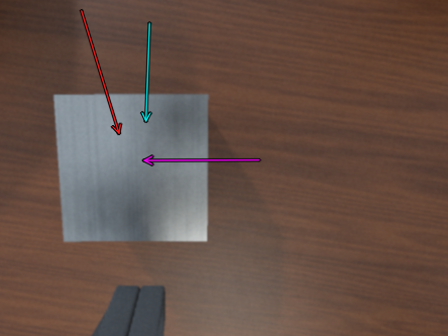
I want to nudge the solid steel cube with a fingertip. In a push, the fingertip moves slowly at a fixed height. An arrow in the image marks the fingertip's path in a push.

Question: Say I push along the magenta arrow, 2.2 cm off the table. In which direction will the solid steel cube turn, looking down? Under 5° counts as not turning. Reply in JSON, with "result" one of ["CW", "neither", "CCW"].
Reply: {"result": "neither"}
